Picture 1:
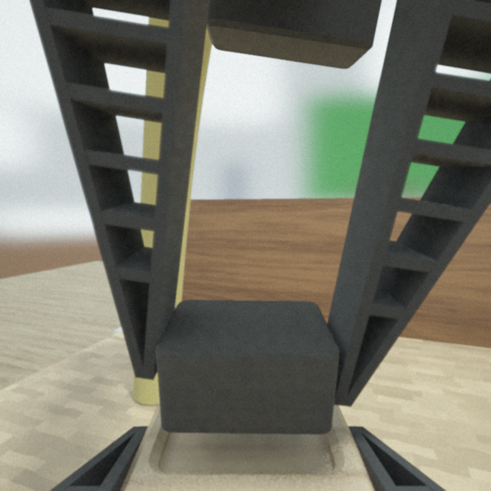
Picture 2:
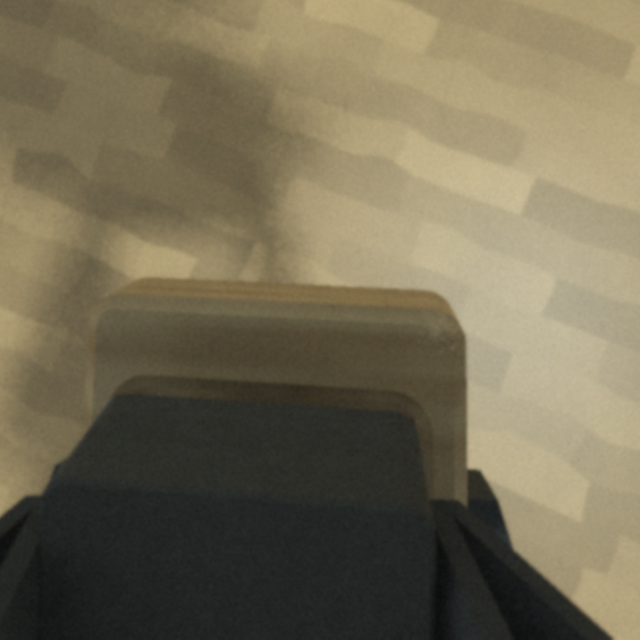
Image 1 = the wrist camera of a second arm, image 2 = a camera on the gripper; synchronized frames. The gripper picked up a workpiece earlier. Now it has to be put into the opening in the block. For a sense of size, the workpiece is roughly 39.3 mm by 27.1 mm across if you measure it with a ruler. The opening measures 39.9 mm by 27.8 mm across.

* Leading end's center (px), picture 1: (246, 393)
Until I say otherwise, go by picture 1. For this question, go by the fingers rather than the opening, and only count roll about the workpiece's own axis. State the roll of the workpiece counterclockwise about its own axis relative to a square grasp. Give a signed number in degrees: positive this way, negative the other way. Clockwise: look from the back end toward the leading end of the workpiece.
1
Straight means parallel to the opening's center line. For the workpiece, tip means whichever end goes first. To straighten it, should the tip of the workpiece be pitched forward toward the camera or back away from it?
The tip should be pitched forward toward the camera.
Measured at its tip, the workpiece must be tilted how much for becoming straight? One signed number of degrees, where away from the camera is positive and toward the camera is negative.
-6°
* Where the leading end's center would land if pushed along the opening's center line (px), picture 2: (264, 485)
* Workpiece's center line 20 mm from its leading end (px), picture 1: (247, 324)
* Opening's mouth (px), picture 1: (246, 423)
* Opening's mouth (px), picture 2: (263, 506)
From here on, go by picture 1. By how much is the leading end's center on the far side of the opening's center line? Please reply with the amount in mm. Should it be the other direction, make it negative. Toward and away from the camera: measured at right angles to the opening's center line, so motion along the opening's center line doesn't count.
3
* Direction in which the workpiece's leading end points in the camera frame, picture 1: [-0.01, 0.96, 0.26]
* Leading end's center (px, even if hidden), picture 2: (256, 509)
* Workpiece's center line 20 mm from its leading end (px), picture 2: (229, 626)
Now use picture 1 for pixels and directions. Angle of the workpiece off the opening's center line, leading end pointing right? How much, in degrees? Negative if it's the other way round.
-1
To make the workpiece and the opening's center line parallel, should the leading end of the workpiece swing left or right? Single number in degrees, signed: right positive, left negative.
1
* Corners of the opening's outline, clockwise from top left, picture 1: (180, 392), (313, 392), (339, 467), (153, 467)
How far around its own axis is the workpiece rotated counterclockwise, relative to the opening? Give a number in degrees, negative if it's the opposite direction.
0
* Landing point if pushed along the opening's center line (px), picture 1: (246, 417)
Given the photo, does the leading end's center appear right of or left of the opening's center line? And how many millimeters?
0 mm
